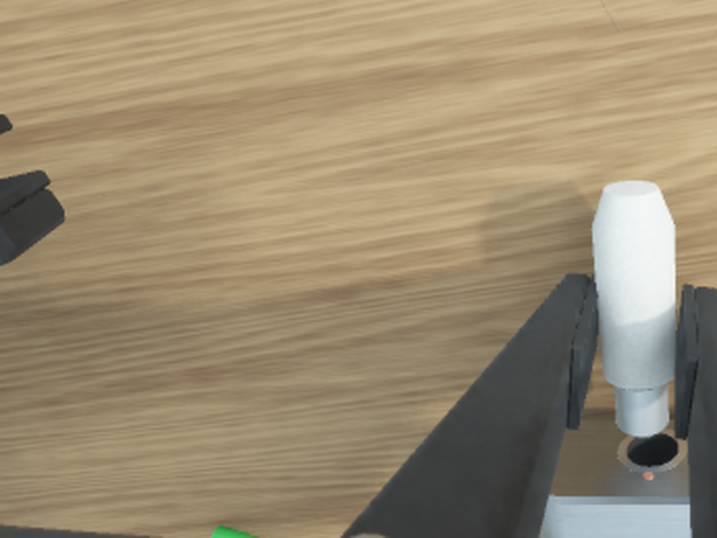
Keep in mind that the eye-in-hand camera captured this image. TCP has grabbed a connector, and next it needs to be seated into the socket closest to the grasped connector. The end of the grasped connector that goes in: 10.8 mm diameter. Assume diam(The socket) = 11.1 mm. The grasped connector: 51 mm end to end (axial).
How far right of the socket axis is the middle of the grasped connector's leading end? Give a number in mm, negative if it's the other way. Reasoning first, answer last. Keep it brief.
Tip at (643, 426), socket at (652, 449)
Gap along the axis ≈ 5.2 mm
Pushed straight in, it lands at (645, 446)
Its miss has a component of 7.2 px left
Scale that way ≈ 4.75 px/mm
Offset = 7.2 / 4.75 = 1.5 mm
Answer: -1.5
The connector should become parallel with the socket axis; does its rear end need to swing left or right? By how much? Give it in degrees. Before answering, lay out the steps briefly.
Tip at (643, 426)
50 mm back along its center line: (631, 195)
If it were straight, that would be at (620, 196)
The difference has a component of 11.4 px right
At about 5.68 px/mm, that's 11.4 / 5.68 = 2.0 mm
Its rear end leans asin(2.0 / 50) = 2° that way, so its tip points left
Answer: 2° left
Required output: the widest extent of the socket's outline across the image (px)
53
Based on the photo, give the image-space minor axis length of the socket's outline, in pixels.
34
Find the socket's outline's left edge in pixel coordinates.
(626, 452)
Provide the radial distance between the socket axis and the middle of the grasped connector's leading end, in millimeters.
1.9
